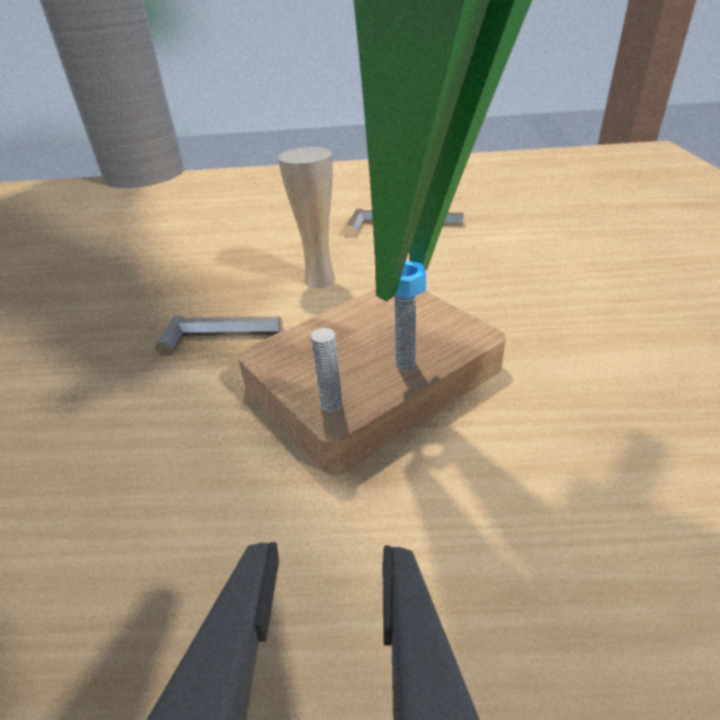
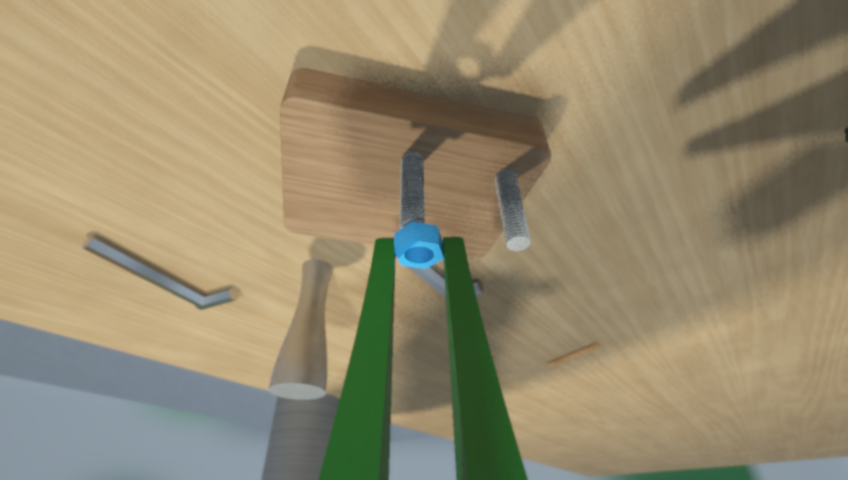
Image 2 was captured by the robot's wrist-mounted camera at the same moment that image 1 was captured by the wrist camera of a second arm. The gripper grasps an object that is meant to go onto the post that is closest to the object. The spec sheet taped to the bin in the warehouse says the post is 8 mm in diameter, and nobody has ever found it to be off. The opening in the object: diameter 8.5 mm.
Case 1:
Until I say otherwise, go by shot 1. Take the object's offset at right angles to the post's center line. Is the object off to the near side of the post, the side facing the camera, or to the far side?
near
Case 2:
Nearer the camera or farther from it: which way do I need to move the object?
Farther from it.
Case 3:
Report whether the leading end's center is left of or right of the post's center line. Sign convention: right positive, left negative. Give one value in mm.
0
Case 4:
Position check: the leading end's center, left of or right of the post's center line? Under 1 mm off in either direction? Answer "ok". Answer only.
ok
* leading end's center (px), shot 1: [405, 288]
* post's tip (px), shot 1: [405, 295]
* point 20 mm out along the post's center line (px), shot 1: [404, 242]
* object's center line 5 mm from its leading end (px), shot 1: [405, 275]
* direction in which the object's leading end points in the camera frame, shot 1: [0.06, 0.79, 0.61]
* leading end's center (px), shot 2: [418, 236]
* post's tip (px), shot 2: [412, 228]
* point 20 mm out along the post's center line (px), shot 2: [412, 285]
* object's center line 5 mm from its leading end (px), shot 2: [419, 250]
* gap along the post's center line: 4 mm
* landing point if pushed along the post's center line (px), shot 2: [418, 225]
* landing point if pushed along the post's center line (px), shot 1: [405, 298]
